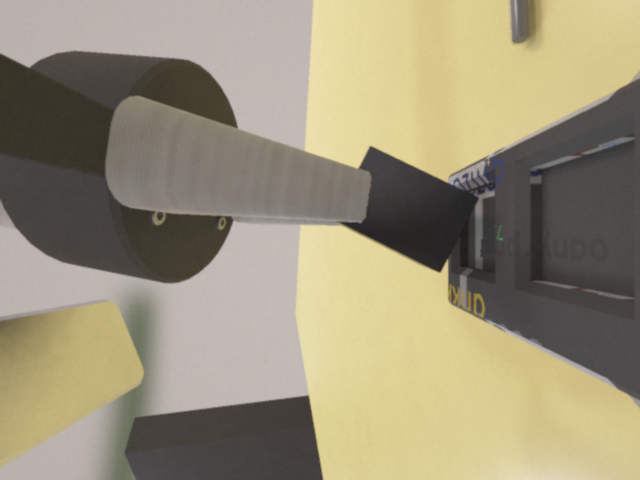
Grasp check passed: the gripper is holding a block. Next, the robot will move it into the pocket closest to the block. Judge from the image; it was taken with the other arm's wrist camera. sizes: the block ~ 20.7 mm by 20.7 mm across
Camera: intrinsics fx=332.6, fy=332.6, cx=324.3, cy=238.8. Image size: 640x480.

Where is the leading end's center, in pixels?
(447, 236)
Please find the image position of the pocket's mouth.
(469, 228)
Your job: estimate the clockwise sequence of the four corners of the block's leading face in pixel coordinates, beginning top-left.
(453, 206), (480, 198), (440, 273), (422, 266)
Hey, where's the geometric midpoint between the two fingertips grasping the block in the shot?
(369, 203)
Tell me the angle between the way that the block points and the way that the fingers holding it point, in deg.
18.4
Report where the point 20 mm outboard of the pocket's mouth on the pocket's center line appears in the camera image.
(396, 228)
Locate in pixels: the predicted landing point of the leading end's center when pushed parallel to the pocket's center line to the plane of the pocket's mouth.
(467, 236)
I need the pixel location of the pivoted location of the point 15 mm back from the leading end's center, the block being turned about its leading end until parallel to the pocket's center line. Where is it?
(393, 236)
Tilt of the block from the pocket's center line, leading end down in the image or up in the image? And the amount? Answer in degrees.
26.7° down
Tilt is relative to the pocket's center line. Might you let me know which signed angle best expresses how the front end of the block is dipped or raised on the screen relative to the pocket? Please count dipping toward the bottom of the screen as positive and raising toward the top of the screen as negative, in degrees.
+26.7°
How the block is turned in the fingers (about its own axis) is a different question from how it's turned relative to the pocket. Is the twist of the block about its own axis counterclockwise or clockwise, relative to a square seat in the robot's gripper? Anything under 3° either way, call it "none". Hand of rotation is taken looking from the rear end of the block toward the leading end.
none
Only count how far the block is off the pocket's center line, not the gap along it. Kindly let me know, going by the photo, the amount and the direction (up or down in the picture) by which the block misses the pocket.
Down, 2.1 mm
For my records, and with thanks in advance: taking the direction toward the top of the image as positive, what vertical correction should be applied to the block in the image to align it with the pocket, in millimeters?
+2.1 mm
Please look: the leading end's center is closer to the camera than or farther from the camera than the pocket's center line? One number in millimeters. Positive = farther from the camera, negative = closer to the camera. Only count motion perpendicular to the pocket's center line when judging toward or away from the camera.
1.4
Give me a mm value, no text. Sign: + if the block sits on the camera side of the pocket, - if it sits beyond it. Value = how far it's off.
-1.4
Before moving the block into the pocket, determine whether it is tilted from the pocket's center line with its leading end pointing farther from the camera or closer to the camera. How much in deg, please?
5.1° closer
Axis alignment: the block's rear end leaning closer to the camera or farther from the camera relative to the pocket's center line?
farther
